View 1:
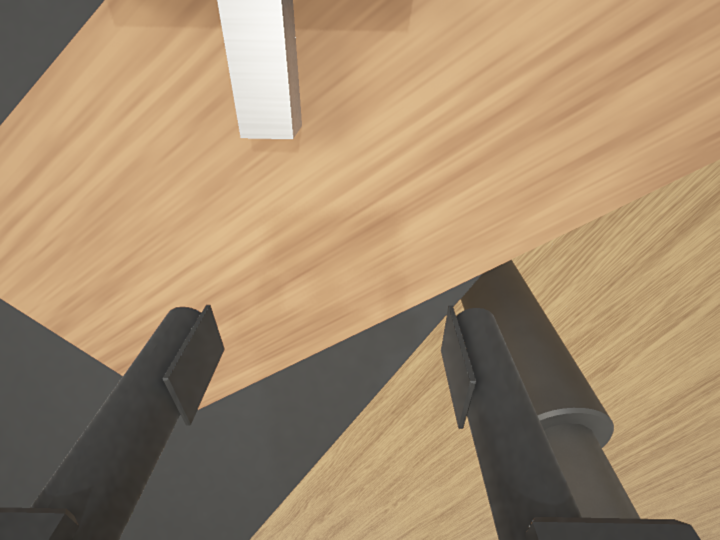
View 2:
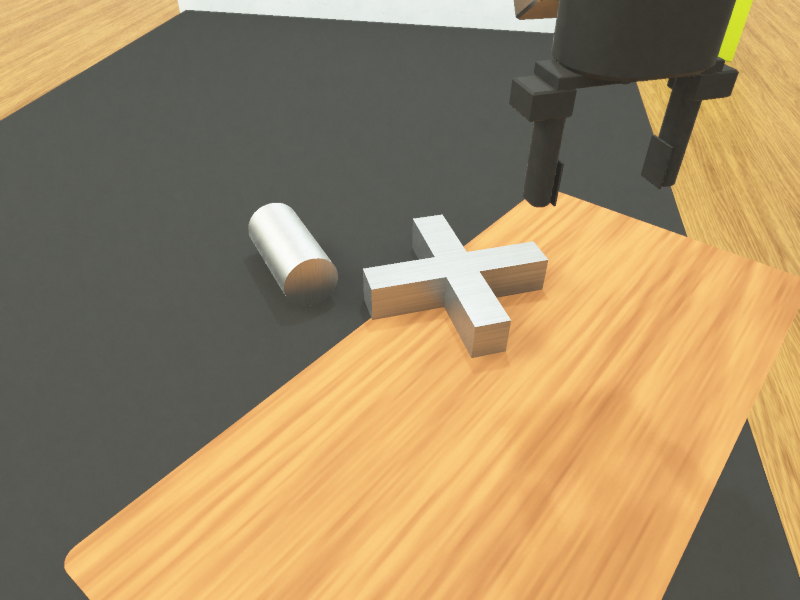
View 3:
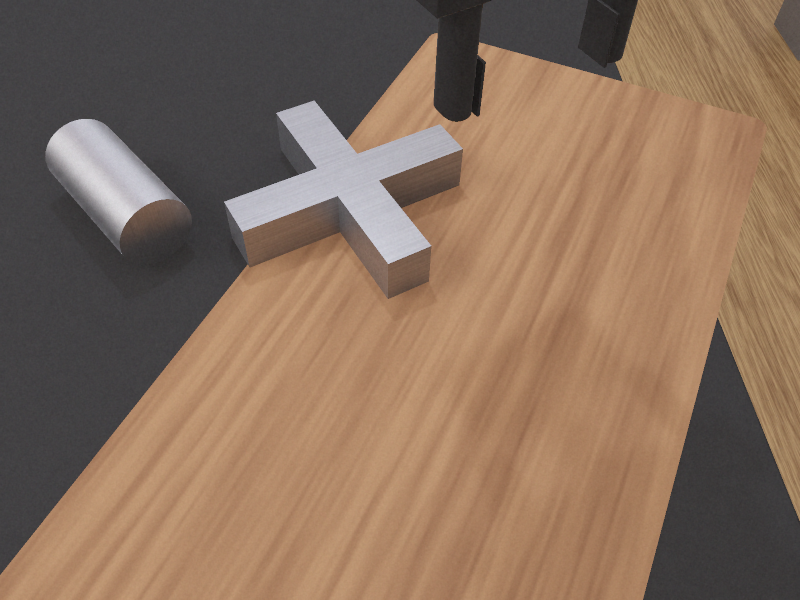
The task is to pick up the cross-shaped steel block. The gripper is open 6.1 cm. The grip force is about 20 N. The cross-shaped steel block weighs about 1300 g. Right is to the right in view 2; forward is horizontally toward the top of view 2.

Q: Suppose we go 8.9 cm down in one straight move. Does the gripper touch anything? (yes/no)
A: no
